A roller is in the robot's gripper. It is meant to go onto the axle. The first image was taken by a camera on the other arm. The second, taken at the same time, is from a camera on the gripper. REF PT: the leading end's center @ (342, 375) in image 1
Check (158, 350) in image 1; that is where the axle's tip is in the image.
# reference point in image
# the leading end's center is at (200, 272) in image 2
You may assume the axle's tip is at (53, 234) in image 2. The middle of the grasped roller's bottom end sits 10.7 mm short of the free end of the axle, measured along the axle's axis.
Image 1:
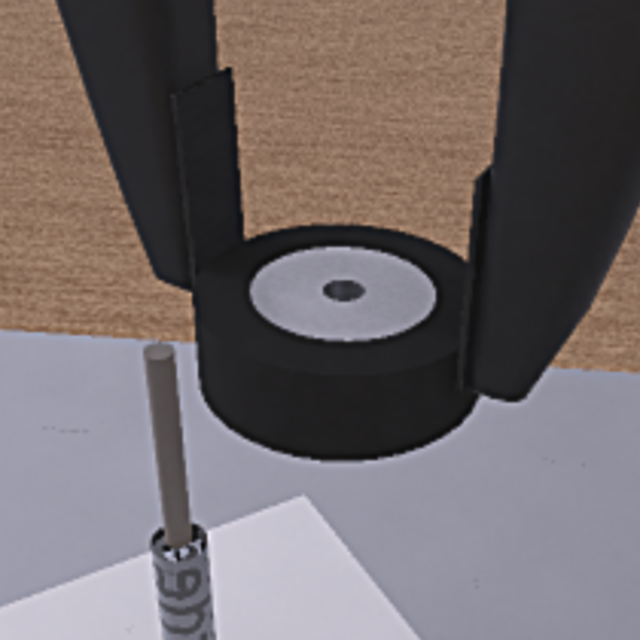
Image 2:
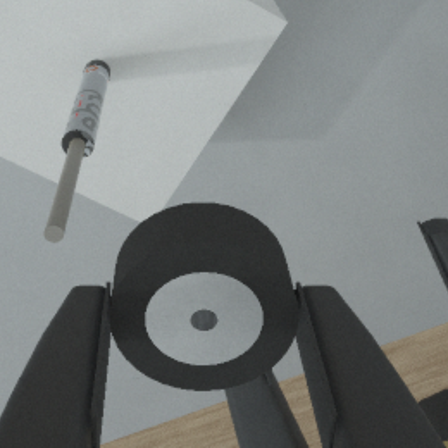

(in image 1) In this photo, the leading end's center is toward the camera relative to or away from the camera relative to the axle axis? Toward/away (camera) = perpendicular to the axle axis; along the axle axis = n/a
Toward

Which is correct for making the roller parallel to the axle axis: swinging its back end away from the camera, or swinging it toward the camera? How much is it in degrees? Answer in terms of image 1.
Toward, 1 degree

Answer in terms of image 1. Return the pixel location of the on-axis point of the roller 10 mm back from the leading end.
(343, 317)

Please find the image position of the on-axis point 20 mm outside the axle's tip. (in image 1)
(147, 244)

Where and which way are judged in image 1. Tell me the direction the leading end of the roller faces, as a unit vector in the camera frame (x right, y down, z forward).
[-0.07, 0.81, 0.59]

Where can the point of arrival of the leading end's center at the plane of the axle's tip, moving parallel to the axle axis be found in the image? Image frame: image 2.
(198, 242)

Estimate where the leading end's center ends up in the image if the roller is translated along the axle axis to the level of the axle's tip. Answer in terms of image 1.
(340, 432)

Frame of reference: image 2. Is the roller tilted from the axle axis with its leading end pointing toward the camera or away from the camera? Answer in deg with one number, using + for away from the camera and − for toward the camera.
0

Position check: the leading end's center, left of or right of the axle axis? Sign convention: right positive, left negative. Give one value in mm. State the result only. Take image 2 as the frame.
37
